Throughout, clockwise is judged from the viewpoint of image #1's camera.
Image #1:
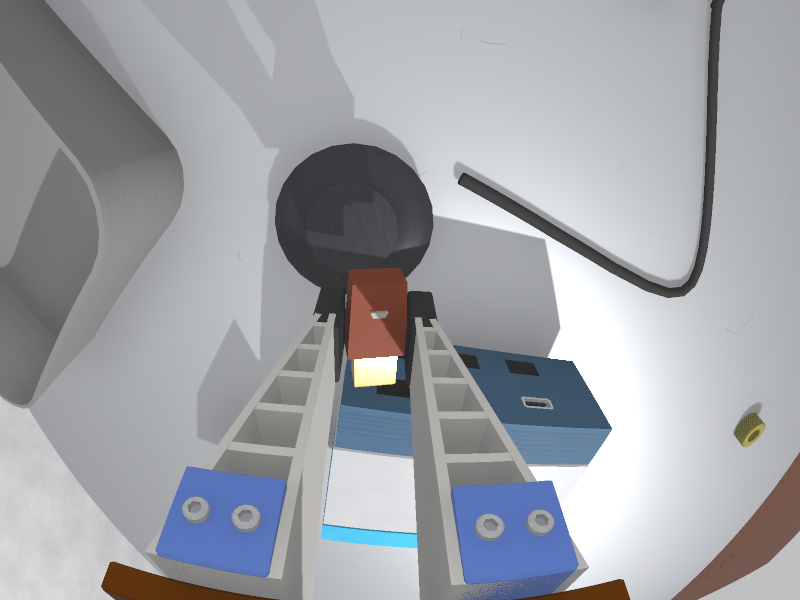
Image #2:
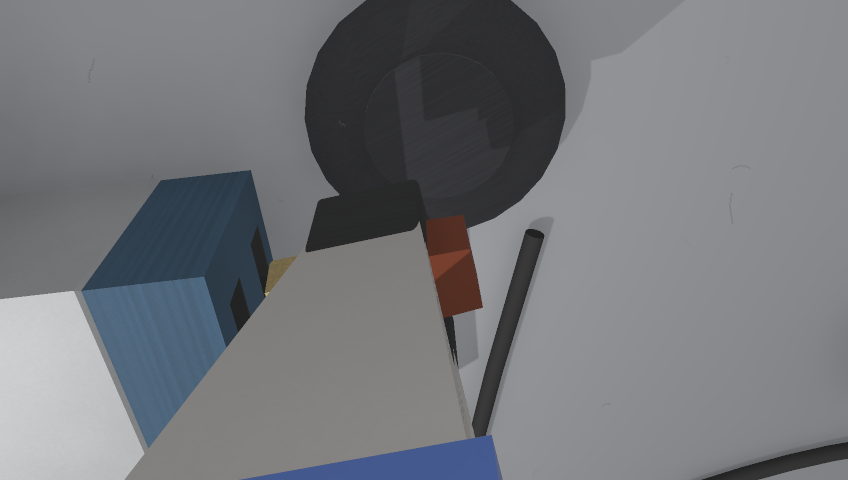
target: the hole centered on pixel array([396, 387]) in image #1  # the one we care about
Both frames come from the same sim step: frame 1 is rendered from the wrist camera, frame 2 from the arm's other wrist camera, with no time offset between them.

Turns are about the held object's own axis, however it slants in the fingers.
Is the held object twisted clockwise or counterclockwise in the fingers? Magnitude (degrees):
counterclockwise, 11°
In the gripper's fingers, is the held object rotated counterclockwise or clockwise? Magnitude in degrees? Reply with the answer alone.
counterclockwise, 11°
